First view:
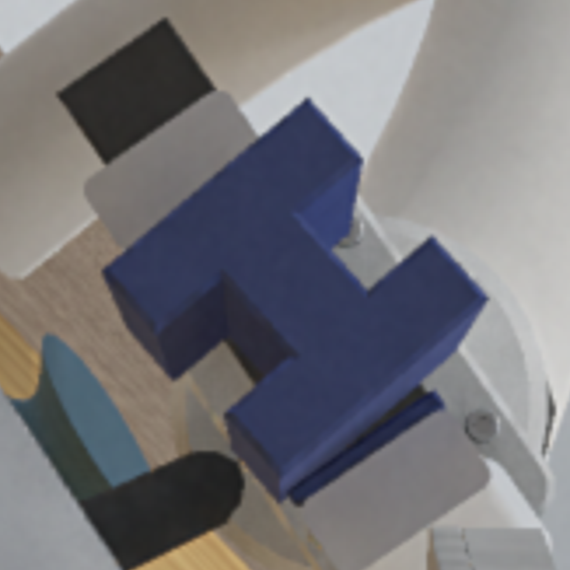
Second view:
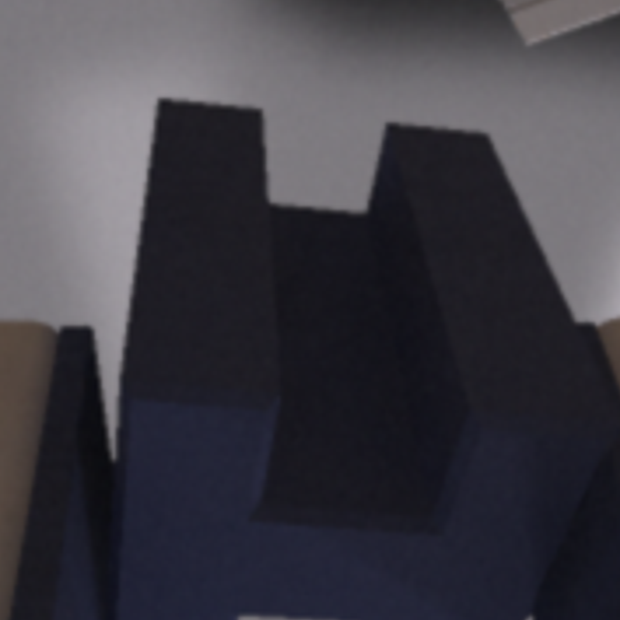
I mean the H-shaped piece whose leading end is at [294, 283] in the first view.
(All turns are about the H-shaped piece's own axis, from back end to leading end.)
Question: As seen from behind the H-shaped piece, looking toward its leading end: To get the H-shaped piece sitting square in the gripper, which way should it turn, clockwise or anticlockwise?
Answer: anticlockwise
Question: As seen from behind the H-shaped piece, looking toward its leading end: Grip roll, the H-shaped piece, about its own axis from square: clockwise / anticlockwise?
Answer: clockwise
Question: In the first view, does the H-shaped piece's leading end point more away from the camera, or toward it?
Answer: toward
